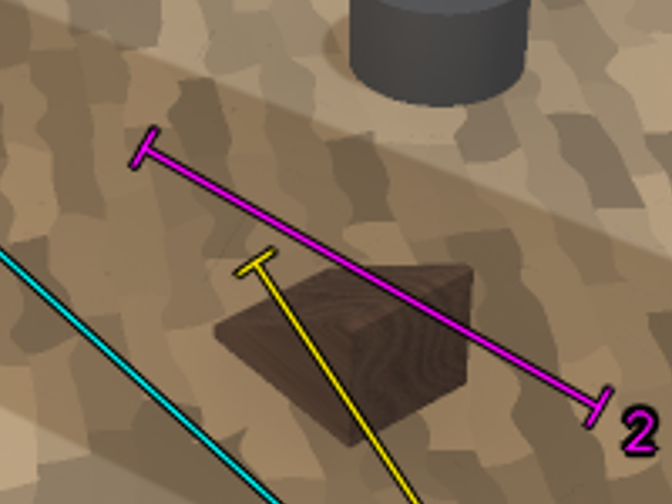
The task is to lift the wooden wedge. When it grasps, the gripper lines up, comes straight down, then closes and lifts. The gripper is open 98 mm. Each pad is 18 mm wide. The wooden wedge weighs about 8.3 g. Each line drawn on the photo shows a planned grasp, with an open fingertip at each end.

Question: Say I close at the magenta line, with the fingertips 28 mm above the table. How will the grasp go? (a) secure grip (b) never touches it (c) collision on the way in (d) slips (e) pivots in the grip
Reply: b
